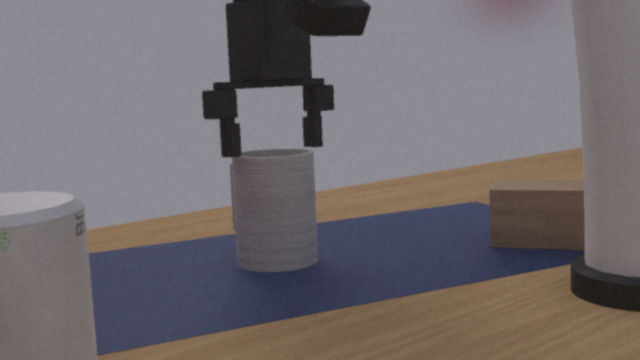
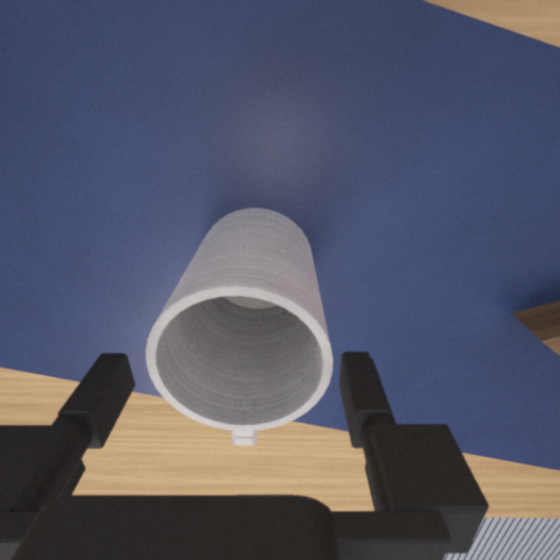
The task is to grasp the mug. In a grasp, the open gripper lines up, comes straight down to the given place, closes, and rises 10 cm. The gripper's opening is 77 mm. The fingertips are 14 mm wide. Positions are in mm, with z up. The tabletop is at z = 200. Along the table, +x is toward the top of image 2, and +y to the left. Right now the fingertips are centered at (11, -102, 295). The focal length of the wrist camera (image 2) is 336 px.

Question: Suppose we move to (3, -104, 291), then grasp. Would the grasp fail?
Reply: No.

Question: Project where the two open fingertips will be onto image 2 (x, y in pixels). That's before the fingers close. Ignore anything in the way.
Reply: (146, 377) and (342, 376)

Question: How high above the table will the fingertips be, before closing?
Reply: 91 mm

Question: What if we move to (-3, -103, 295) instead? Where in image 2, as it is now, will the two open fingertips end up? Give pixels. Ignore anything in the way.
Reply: (143, 396) and (341, 396)

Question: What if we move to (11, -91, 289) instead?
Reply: (111, 358) and (310, 357)
